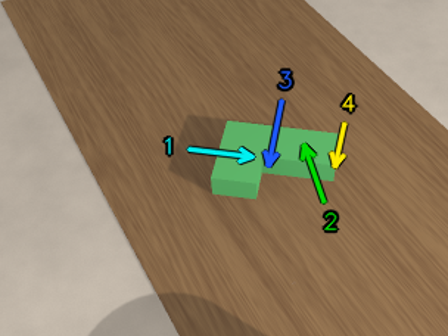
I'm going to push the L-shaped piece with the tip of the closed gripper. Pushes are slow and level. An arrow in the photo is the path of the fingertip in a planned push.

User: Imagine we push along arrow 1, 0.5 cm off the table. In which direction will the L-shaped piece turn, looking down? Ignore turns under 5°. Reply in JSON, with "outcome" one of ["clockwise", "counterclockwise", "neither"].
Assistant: {"outcome": "neither"}
